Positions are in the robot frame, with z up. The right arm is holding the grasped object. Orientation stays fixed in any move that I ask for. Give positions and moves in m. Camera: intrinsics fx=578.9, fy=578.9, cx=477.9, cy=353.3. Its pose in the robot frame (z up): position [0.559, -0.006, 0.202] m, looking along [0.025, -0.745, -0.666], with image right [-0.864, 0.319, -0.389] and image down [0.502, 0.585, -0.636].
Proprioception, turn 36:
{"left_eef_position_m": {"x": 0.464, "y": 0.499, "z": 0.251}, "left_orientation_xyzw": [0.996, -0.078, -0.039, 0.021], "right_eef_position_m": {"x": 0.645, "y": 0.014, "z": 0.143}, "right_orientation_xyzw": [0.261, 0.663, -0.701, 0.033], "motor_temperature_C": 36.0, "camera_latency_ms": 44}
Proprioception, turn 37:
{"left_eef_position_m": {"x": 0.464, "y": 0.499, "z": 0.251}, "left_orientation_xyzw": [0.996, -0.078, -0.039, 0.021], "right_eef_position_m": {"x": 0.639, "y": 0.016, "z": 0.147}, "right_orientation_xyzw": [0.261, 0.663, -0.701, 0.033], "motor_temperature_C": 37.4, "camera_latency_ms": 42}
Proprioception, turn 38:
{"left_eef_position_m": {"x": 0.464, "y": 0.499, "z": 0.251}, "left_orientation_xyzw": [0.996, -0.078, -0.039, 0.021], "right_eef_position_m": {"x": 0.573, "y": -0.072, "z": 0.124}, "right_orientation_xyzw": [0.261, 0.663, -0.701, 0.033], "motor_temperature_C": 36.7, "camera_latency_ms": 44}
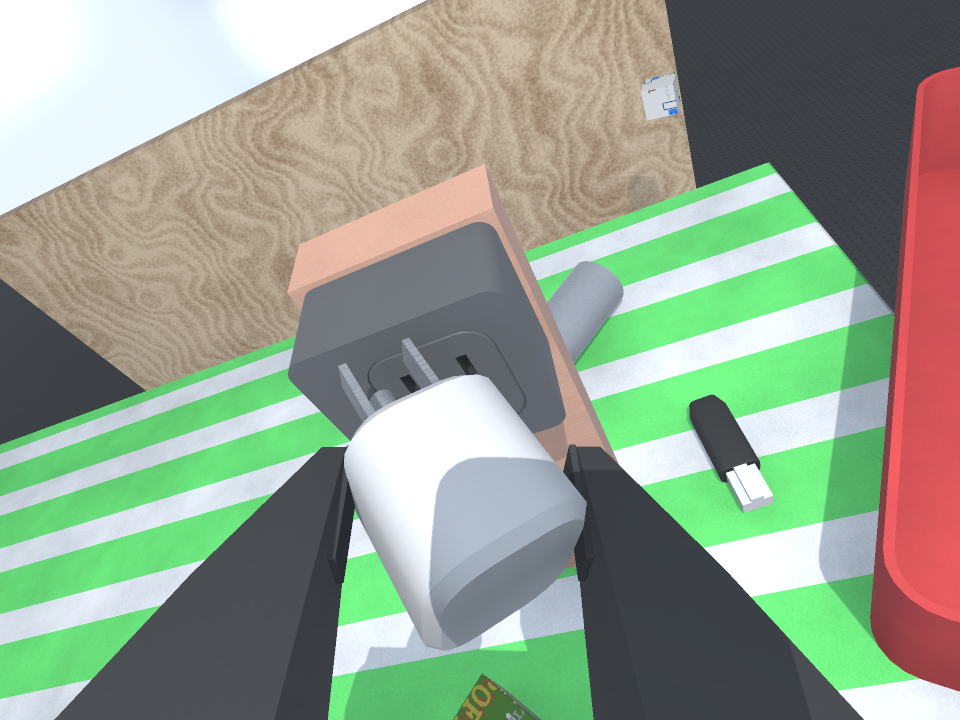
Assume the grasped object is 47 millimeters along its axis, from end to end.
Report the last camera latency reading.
44 ms
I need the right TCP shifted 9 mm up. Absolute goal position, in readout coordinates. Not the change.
{"x": 0.573, "y": -0.072, "z": 0.133}
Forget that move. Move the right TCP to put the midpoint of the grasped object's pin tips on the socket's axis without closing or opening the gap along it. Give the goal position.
{"x": 0.564, "y": -0.070, "z": 0.110}
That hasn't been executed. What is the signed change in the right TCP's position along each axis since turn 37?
{"x": -0.066, "y": -0.088, "z": -0.023}
